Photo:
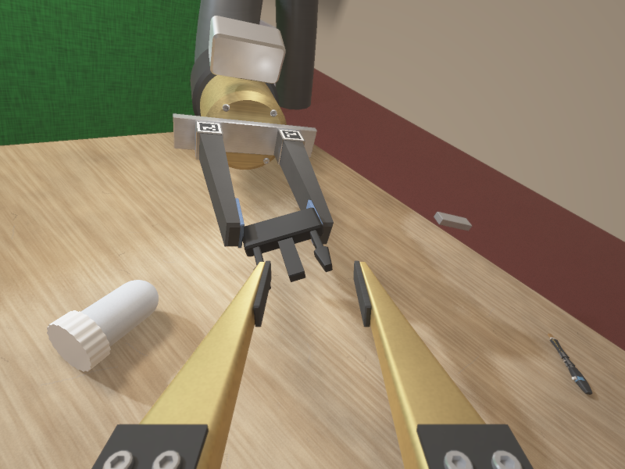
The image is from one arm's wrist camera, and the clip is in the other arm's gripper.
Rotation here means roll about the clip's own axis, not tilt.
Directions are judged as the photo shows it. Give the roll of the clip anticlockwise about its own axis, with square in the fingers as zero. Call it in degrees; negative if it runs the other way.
20
